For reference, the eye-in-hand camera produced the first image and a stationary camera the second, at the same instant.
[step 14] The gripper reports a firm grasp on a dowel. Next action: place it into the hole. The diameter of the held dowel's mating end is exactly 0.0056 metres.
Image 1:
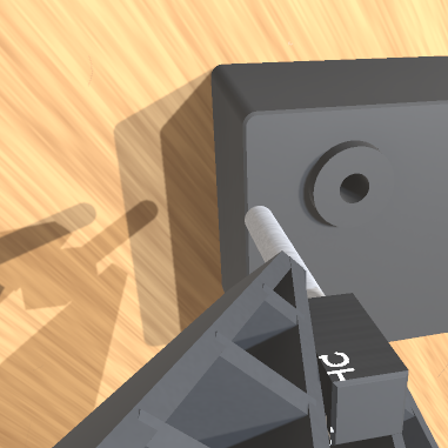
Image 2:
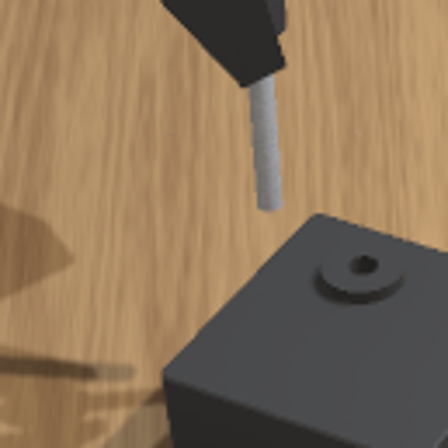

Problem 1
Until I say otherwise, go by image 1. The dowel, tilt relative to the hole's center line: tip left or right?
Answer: right

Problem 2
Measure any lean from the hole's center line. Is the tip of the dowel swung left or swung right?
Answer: It's swung right.

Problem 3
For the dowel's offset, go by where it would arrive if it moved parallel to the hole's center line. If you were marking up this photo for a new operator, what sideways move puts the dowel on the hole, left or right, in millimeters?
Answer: Right, 23.1 mm

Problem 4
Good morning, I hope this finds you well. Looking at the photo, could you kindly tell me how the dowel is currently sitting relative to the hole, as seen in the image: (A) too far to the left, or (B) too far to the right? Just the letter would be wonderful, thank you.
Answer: A

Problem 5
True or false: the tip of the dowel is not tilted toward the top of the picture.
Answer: True

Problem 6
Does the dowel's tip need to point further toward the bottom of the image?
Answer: No
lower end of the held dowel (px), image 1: x=258, y=219
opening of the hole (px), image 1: x=354, y=188
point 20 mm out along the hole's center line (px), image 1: x=391, y=232
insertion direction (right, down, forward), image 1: [-0.30, -0.59, 0.75]
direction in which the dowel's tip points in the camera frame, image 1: [-0.28, -0.51, 0.82]
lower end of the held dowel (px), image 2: x=269, y=205
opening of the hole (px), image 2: x=363, y=265
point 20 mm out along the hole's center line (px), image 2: x=356, y=192
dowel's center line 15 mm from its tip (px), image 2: x=265, y=145
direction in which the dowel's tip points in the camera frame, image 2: [0.00, 0.86, 0.51]
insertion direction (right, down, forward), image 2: [0.02, 0.80, 0.60]
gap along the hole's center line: 9.2 mm
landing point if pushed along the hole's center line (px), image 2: x=273, y=238
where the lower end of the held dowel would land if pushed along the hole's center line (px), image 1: x=248, y=199

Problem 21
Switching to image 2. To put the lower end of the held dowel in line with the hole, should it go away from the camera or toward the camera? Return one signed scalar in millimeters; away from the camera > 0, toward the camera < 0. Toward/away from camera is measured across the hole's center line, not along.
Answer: -13.4

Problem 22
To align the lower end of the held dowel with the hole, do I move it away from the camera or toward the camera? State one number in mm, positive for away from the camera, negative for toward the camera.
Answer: -13.4
